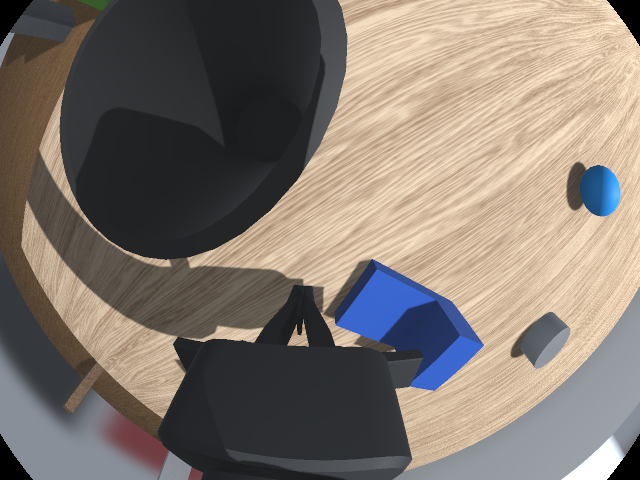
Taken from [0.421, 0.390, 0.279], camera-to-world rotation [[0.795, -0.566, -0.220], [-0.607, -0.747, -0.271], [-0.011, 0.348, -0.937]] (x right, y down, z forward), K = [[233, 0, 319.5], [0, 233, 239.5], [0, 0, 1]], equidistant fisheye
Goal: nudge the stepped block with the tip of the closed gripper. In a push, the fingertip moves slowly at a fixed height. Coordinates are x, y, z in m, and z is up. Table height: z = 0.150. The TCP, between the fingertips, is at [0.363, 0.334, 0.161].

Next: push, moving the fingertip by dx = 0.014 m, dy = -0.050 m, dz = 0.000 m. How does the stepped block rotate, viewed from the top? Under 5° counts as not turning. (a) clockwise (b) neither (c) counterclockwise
c

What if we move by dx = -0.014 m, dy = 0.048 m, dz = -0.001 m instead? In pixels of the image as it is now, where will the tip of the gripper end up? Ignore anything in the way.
[233, 249]
